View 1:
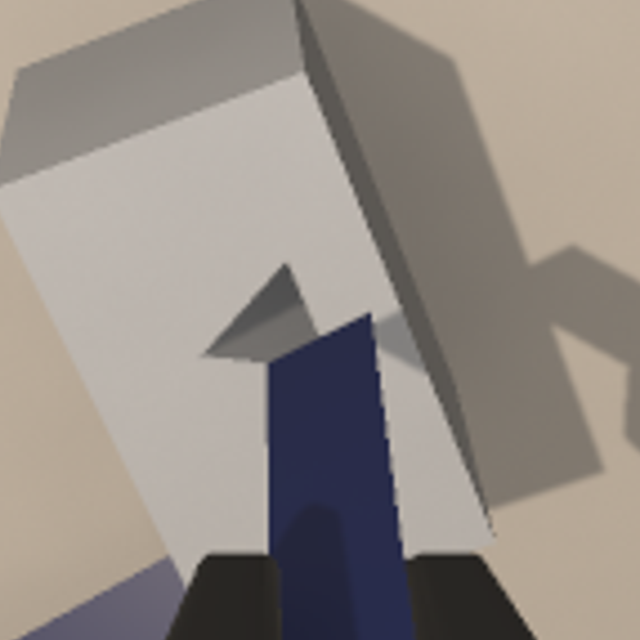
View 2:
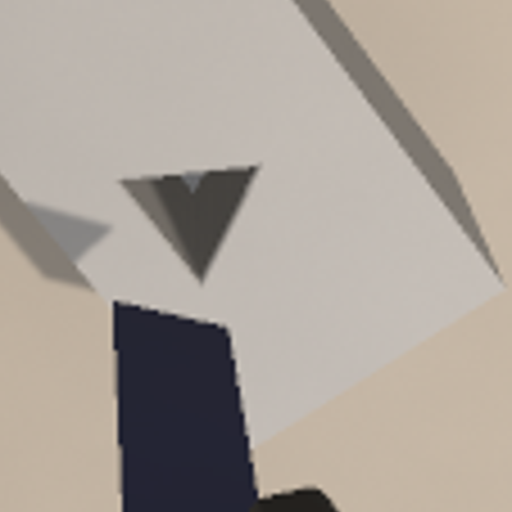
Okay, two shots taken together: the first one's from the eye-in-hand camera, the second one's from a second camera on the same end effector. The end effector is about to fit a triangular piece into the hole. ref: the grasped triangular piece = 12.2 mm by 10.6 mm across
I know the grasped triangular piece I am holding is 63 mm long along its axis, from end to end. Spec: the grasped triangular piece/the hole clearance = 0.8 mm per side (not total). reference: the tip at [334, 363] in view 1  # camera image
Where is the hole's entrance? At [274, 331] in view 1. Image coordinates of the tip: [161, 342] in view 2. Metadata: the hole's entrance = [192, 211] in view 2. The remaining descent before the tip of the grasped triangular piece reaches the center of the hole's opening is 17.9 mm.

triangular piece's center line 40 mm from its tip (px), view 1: [355, 594]
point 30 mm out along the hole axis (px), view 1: [288, 480]
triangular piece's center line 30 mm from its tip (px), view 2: [176, 496]
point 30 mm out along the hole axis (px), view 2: [200, 327]
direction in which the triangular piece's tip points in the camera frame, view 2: [-0.01, -0.36, 0.93]
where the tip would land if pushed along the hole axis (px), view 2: [159, 272]
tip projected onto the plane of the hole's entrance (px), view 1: [323, 282]
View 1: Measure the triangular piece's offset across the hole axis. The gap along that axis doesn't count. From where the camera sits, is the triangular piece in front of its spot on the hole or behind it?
in front
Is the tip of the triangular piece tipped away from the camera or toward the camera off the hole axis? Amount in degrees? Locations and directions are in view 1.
away, 2 deg
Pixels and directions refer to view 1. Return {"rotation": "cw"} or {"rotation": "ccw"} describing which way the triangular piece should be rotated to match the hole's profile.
{"rotation": "ccw"}
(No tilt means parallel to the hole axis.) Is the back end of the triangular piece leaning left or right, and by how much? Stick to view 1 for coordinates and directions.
Left, 2°
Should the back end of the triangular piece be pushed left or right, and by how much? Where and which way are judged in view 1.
Right, 2°
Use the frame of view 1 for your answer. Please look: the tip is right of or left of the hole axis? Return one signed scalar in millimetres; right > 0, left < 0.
+6.0
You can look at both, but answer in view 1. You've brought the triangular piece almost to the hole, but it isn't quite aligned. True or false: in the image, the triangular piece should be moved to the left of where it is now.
True
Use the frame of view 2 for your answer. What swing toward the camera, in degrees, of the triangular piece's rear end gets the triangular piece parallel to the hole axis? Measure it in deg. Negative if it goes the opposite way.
+1
